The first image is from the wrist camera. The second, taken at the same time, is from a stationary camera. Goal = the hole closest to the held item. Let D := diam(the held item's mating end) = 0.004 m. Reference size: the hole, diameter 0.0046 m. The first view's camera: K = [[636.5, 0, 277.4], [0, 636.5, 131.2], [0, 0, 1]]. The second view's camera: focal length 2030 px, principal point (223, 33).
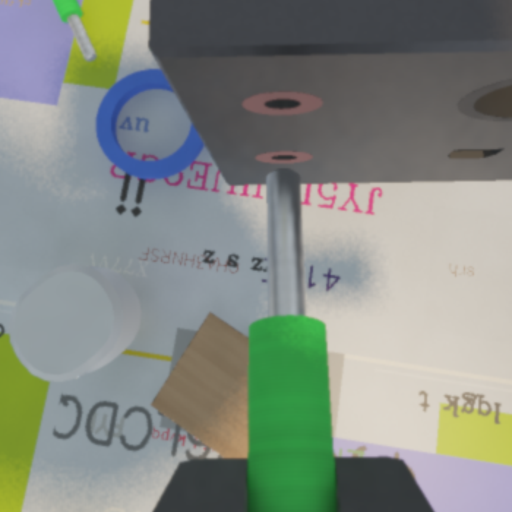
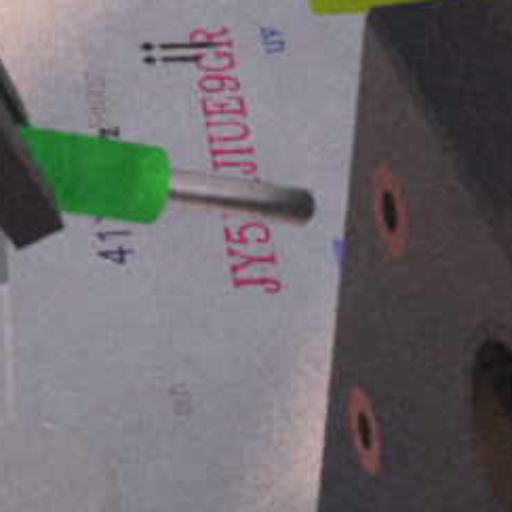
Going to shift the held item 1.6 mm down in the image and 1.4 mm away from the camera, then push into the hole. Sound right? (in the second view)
No. Tilt the held item's rear end 14.8 degrees down in the image and 14.4 degrees away from the camera, pivoting on its leading end. Then make that move, and guide it straight in.
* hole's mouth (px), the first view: (282, 103)
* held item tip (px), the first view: (283, 174)
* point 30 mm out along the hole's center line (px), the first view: (287, 360)
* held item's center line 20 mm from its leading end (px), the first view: (288, 347)
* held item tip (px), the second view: (308, 208)
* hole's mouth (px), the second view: (389, 211)
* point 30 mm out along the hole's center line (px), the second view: (113, 254)
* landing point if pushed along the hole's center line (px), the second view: (391, 195)
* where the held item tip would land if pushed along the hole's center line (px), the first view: (282, 98)
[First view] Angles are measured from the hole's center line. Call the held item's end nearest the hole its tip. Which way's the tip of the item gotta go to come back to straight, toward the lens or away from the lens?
Toward
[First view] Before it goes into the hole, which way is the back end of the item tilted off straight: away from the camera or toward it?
The back end is tilted 20.5° toward the camera.
